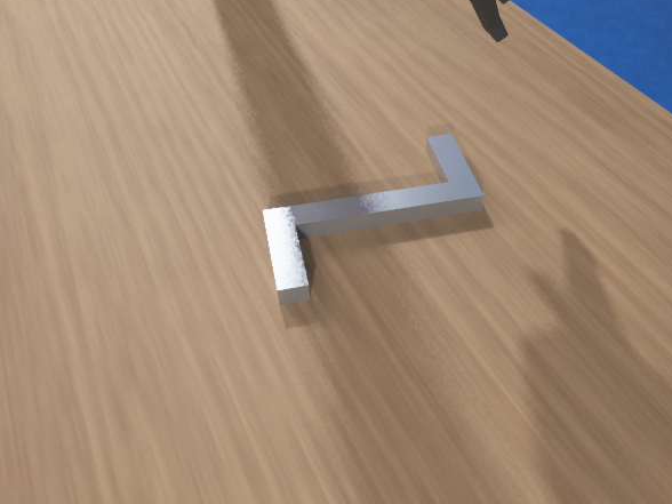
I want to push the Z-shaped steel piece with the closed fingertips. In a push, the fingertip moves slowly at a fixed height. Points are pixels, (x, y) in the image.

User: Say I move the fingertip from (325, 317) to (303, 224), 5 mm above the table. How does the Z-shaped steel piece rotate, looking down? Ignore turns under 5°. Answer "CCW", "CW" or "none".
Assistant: CW
